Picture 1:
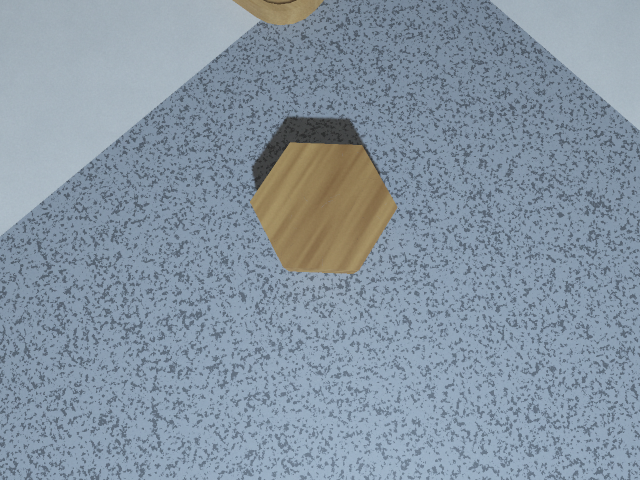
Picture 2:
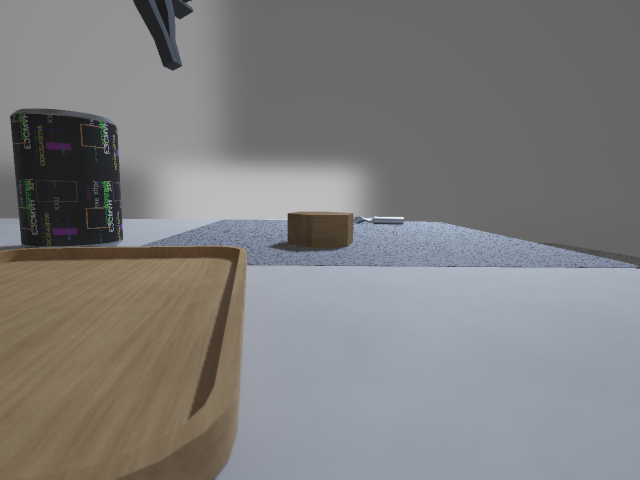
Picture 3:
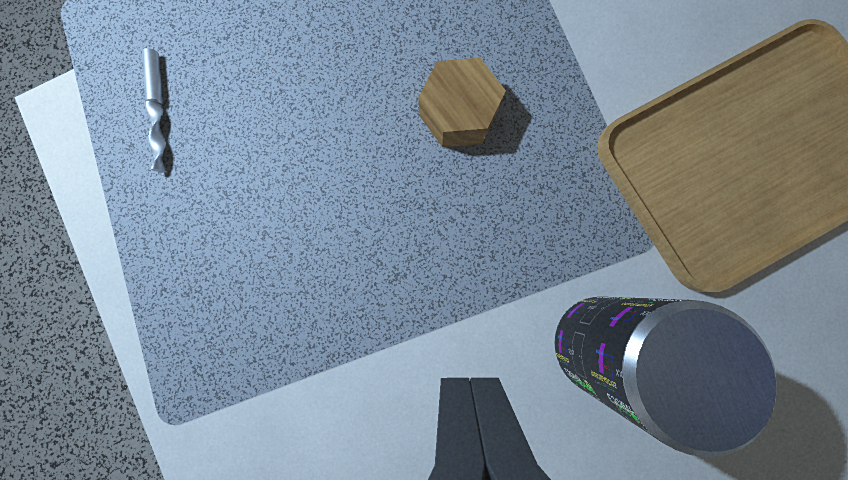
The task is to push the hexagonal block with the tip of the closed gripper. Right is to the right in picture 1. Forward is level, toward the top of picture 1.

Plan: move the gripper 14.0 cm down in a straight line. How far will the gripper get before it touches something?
All the way
